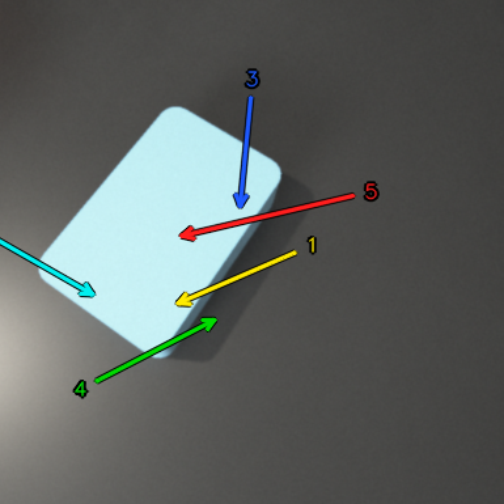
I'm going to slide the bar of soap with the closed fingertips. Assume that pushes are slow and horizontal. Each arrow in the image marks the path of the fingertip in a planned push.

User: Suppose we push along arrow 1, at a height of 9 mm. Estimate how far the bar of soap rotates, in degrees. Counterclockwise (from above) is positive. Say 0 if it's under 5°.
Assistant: -16
